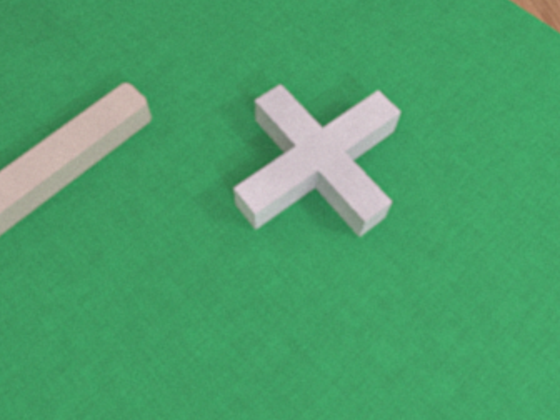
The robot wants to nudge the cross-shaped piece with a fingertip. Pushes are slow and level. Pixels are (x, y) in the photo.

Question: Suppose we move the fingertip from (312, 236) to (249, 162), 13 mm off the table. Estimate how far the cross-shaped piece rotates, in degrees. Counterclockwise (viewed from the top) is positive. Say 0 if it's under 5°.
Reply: -36
